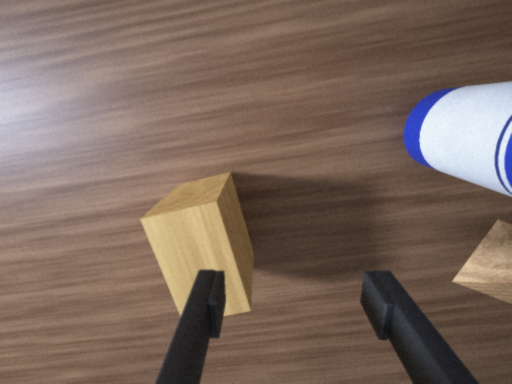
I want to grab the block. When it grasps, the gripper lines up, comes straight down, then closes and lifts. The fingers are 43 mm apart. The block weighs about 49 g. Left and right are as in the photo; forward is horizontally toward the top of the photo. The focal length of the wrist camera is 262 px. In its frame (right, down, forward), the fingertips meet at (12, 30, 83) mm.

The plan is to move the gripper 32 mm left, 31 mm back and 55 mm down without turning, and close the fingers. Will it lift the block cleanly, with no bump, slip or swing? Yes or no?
Yes

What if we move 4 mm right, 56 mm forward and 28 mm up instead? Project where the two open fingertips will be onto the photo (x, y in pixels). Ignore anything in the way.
(214, 97) and (502, 94)

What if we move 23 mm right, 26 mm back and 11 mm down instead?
(291, 325) and (403, 326)

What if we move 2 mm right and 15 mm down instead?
(235, 259) and (351, 259)

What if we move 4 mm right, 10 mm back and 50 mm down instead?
(246, 239) and (331, 239)

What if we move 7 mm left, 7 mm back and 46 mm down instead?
(224, 237) and (311, 237)

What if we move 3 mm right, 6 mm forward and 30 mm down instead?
(242, 228) and (345, 228)

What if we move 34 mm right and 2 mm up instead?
(335, 290) and (475, 291)
